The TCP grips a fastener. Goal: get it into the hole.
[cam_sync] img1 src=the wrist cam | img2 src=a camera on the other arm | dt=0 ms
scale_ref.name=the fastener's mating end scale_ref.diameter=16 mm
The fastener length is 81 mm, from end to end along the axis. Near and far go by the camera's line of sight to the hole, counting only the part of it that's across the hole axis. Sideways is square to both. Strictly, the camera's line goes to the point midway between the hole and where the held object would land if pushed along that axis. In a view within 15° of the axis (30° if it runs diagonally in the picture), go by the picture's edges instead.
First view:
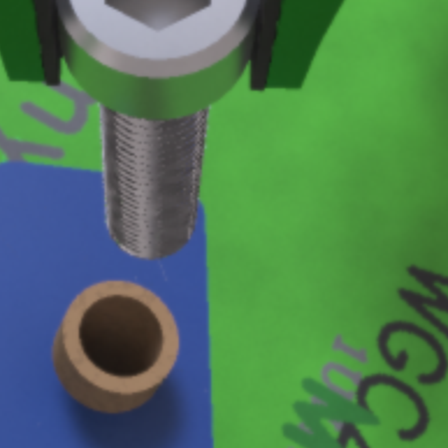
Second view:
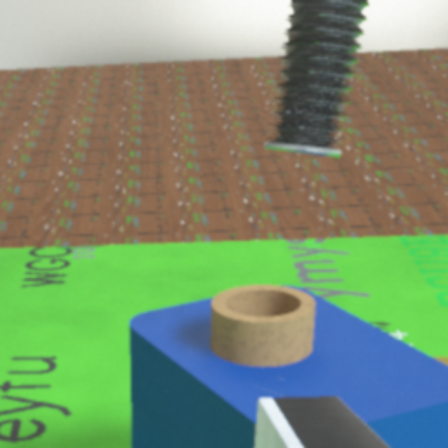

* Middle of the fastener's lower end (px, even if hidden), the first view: (151, 217)
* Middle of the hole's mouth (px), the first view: (121, 335)
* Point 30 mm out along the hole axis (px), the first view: (162, 267)
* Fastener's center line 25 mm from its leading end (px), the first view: (153, 162)
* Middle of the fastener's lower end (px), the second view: (301, 152)
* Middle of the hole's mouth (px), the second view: (263, 302)
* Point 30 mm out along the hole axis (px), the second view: (269, 167)
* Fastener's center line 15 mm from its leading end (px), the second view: (316, 74)
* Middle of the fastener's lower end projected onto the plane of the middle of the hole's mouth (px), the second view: (292, 310)
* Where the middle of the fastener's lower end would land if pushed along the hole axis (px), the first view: (107, 299)

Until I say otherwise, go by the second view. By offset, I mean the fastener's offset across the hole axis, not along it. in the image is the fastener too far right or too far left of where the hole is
too far right

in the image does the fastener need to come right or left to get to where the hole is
left

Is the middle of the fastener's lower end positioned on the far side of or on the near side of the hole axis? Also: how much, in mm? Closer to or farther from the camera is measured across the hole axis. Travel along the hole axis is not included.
Near side, 4.4 mm

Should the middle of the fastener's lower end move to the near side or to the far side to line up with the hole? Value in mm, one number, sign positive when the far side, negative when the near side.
4.4

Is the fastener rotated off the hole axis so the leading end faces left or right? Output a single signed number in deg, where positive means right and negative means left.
-7

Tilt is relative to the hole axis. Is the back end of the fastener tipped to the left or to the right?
right

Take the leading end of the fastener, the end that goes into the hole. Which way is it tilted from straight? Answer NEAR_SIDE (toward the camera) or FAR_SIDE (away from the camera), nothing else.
NEAR_SIDE
